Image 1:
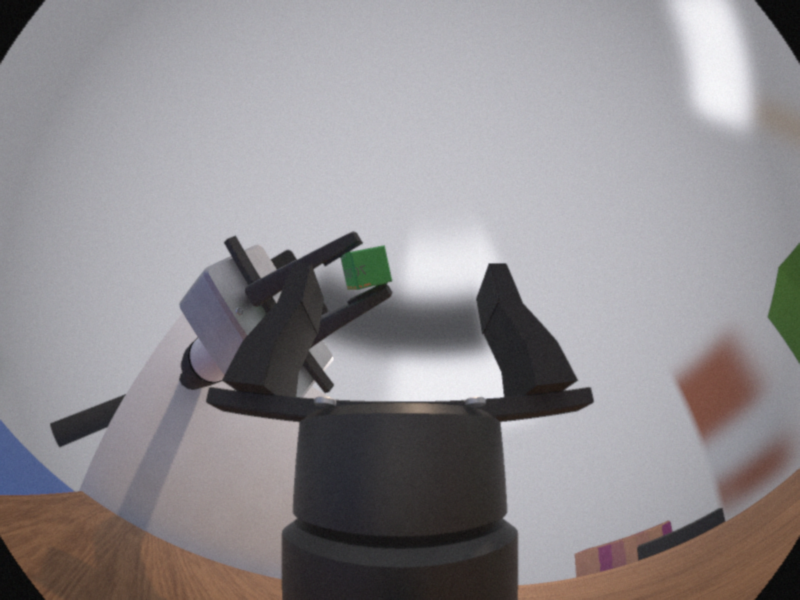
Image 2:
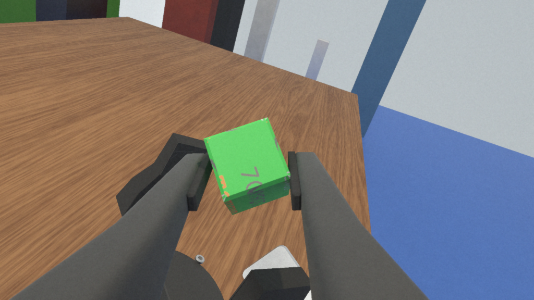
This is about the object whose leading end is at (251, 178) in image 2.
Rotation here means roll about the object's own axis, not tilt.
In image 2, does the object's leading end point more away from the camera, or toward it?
away

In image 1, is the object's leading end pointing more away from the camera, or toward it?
toward

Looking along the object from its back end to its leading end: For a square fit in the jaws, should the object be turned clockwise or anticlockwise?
clockwise
